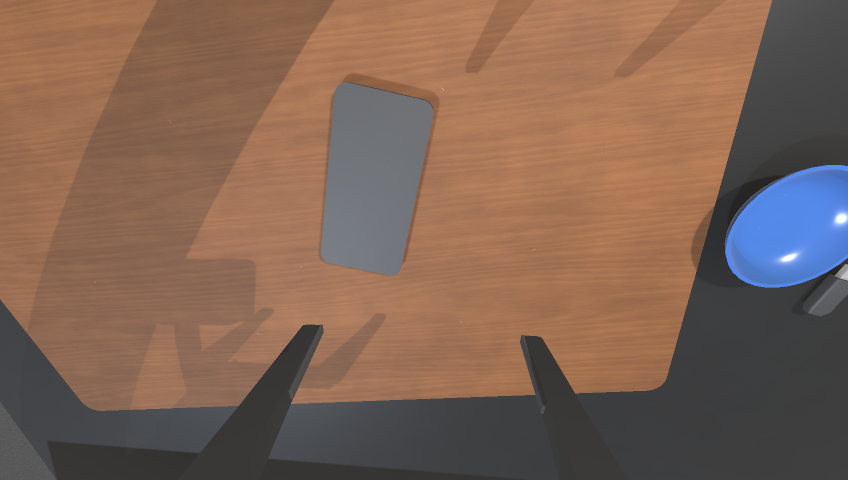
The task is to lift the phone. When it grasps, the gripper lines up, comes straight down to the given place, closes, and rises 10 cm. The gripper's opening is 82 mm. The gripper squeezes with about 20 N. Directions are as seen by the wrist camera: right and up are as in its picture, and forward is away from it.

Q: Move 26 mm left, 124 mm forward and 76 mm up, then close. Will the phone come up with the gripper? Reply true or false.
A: false
